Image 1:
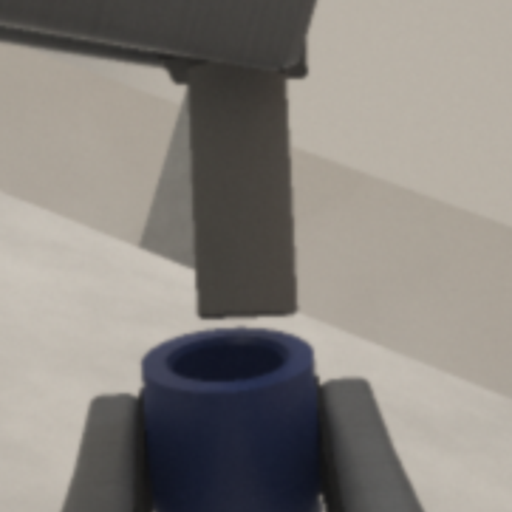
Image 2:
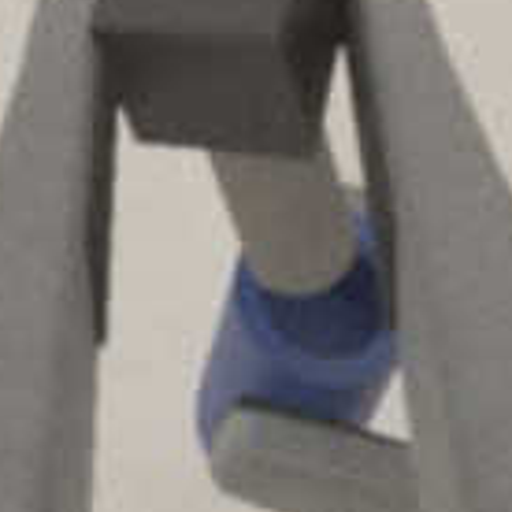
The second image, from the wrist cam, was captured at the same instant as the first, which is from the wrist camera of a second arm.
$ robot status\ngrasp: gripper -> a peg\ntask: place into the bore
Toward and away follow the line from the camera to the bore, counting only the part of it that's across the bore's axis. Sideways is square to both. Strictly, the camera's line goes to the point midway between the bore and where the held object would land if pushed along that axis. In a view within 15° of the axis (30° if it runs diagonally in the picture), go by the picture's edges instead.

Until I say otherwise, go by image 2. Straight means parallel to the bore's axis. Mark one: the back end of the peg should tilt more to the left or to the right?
right

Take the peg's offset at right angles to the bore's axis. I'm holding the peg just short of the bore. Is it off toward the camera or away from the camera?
It's off away from the camera.

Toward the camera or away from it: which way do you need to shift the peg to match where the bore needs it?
Toward

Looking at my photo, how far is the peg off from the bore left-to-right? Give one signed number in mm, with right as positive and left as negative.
-4.3 mm
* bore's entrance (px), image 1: (227, 357)
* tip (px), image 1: (247, 317)
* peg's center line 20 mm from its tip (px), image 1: (240, 153)
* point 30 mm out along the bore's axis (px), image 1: (210, 108)
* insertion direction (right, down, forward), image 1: [0.06, 0.97, 0.25]
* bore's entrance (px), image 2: (326, 291)
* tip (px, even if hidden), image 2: (300, 246)
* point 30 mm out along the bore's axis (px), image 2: (382, 152)
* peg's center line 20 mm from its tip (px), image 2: (266, 140)
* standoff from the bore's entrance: 0.0035 m
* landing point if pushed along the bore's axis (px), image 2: (295, 260)
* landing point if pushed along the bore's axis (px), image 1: (249, 344)

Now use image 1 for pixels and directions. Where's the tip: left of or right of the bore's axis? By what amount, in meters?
0.0027 m right

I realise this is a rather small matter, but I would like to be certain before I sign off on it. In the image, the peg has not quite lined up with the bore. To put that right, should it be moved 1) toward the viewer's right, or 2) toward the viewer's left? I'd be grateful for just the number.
2

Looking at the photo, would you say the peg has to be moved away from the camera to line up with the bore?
No
